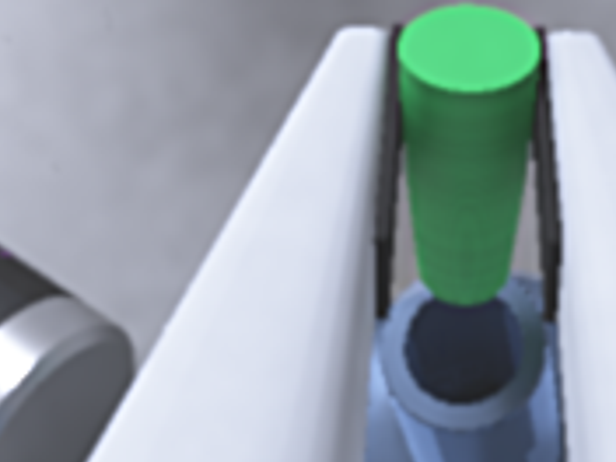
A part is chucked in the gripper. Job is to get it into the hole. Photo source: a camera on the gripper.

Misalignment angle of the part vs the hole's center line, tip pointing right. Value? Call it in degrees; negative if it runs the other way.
-10

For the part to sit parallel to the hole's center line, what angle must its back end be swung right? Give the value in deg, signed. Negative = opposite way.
-10

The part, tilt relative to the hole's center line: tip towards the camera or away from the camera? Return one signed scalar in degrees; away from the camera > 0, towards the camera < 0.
-17

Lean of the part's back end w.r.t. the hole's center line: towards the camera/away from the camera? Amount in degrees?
Away, 17°

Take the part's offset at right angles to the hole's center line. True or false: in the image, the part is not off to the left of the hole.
True

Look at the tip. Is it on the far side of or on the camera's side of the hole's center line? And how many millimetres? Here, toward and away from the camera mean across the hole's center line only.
Far side, 5 mm

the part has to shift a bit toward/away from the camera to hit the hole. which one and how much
toward, 5 mm

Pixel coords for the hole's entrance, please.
[463, 344]

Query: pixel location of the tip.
[463, 268]

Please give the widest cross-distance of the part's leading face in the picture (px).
93 px

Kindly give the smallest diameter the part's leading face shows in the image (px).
69 px

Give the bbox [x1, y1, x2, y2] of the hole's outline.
[403, 286, 523, 406]

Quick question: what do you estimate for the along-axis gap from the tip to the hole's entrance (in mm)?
10 mm

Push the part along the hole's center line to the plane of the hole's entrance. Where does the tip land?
[471, 302]

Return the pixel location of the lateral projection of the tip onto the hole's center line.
[454, 311]

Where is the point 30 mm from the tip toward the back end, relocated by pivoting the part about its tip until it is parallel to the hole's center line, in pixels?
[437, 148]

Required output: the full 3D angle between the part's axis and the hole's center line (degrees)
20°
